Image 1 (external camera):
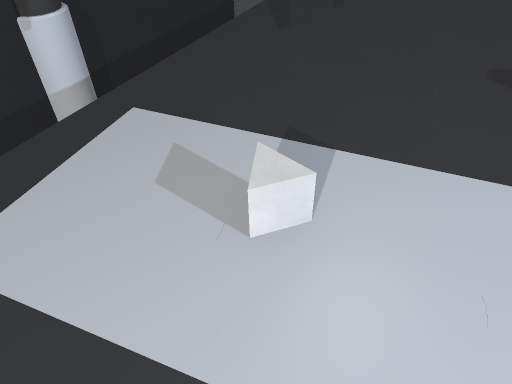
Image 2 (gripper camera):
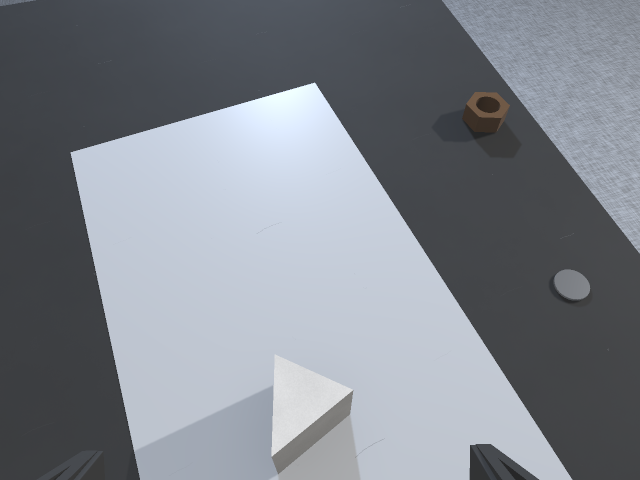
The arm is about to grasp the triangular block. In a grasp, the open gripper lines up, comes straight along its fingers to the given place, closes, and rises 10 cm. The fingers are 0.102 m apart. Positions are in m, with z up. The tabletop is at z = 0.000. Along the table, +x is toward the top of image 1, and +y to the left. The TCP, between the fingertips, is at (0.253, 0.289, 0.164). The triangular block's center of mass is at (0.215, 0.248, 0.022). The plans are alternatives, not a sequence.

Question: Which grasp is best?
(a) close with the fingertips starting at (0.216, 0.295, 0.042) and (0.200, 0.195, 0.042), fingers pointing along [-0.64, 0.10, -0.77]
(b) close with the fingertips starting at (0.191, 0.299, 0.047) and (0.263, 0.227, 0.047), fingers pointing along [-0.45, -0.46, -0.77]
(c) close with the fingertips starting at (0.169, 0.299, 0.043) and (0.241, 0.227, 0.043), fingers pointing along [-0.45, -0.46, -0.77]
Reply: (a)
